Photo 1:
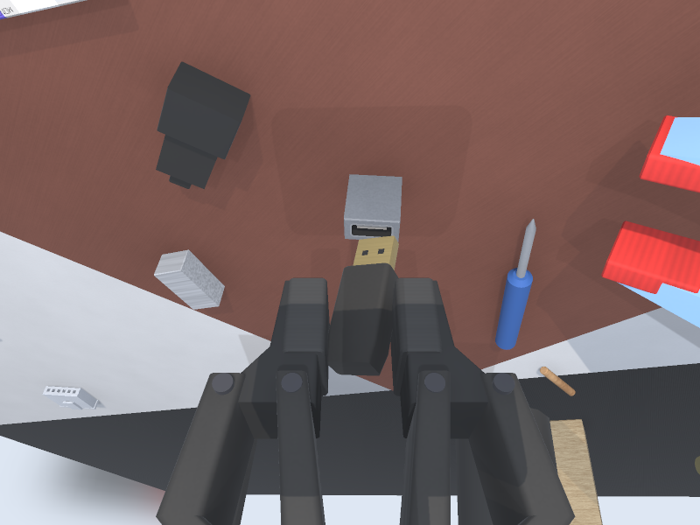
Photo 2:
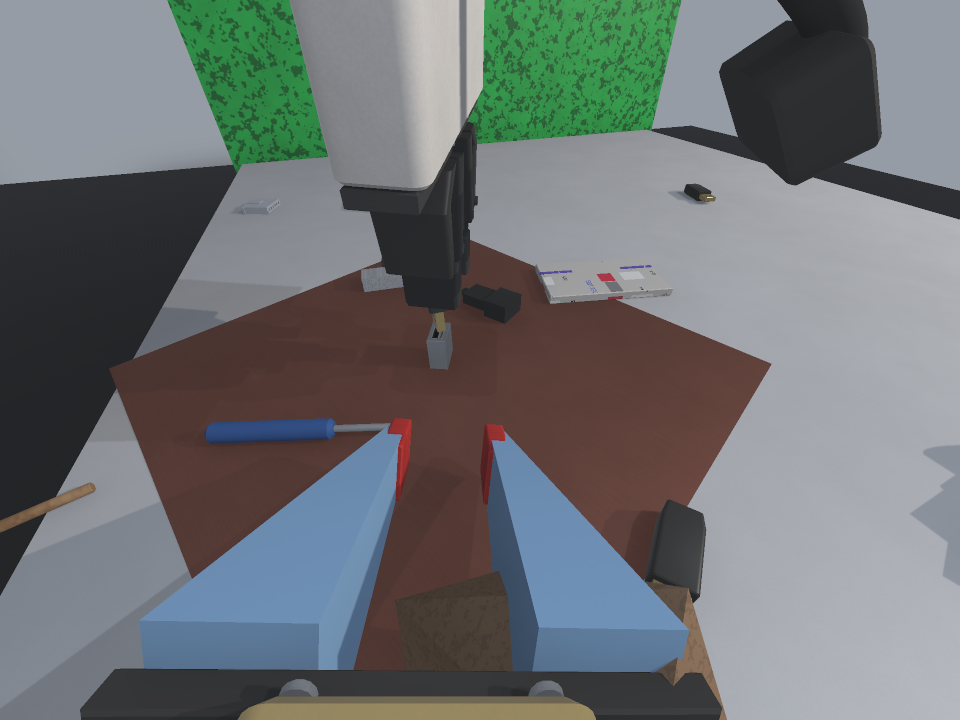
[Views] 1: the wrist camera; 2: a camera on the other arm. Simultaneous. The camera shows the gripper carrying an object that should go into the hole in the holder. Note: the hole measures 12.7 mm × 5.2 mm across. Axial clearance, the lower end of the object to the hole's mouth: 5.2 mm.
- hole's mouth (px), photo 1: [371, 231]
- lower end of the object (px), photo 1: [378, 241]
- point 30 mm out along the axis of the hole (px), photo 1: [364, 311]
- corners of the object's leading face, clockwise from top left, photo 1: [358, 239], [394, 235], [399, 243], [364, 247]
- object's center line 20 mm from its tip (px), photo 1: [367, 296]
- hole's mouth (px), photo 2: [438, 331]
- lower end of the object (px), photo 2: [439, 326]
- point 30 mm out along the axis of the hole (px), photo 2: [433, 283]
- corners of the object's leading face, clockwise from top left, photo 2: [433, 322], [441, 320], [446, 331], [437, 332]
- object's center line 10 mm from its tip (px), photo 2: [437, 310]
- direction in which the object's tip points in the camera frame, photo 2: [0.05, 0.83, 0.55]
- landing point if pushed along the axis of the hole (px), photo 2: [440, 334]
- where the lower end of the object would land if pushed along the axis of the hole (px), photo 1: [379, 228]
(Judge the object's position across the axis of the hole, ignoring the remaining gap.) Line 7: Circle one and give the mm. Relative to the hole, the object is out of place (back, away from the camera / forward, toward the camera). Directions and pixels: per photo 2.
Forward, toward the camera, 2.9 mm
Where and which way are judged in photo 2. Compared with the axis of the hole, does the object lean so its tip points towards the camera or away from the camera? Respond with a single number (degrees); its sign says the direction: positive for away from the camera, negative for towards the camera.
-7
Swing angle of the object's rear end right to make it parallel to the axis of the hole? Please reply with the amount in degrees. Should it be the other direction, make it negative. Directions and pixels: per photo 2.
2
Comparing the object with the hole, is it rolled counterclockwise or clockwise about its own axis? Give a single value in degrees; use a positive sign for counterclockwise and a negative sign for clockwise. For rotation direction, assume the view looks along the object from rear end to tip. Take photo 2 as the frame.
23
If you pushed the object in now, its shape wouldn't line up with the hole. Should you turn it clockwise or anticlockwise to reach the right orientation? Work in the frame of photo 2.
Turn it clockwise.
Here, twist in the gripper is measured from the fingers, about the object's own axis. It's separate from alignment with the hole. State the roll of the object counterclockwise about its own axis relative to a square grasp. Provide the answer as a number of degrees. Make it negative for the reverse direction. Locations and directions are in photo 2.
25
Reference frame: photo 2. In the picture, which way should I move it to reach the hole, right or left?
left
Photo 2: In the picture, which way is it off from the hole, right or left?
right
